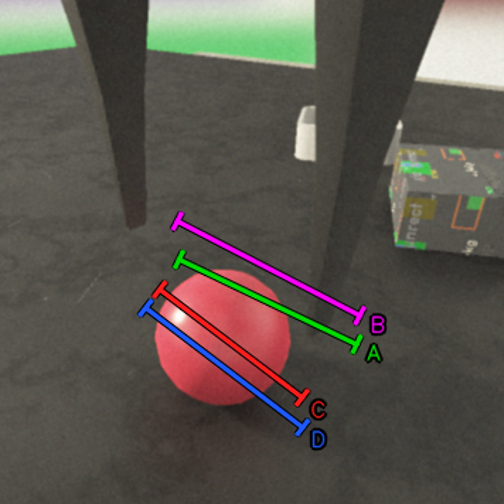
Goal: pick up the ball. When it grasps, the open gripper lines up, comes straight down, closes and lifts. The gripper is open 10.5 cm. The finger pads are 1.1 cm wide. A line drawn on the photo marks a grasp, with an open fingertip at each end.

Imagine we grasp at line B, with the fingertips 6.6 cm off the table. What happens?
The fingers miss it, and close on air.
